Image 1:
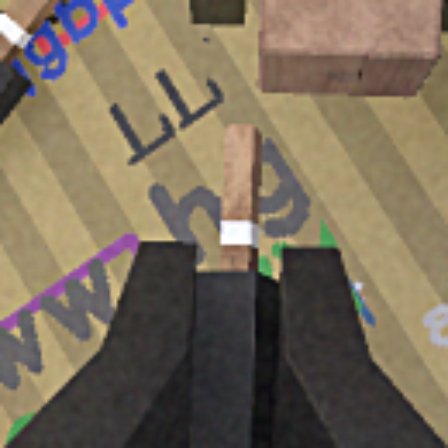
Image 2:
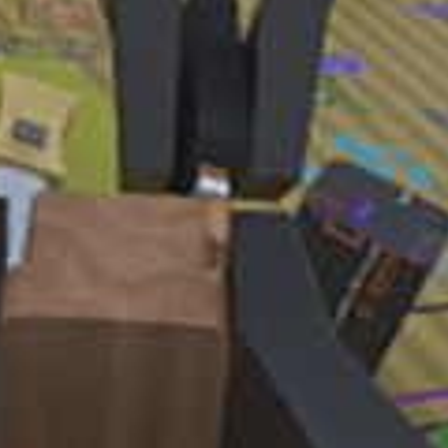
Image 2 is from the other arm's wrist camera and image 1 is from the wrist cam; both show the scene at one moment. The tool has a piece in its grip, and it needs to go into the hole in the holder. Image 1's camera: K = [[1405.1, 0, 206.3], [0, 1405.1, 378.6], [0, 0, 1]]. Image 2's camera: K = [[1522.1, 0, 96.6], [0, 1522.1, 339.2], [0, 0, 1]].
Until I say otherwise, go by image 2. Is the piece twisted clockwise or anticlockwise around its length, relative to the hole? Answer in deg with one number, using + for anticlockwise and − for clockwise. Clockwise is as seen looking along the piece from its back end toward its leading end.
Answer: 13
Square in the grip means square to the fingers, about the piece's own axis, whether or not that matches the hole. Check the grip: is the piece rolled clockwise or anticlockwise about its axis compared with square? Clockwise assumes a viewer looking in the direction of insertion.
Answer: Anticlockwise
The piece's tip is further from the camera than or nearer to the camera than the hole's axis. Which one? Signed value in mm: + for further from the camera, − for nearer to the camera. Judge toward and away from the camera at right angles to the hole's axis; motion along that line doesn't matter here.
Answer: 1.0
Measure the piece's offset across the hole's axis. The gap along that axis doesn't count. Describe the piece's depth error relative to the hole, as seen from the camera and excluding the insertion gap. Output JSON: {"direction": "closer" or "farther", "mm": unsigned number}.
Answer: {"direction": "farther", "mm": 1.0}
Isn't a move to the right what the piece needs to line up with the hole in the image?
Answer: No
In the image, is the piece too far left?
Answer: No
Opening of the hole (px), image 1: (343, 76)
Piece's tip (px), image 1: (244, 127)
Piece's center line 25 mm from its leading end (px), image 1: (235, 380)
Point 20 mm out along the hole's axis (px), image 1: (336, 279)
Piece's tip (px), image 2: (210, 254)
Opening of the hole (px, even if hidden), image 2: (115, 272)
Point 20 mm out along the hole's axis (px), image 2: (120, 175)
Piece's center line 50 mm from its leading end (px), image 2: (202, 51)
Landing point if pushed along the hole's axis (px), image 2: (211, 282)
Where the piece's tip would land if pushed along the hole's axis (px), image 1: (246, 74)
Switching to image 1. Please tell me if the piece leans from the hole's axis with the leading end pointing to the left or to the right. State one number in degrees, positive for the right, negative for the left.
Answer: 0
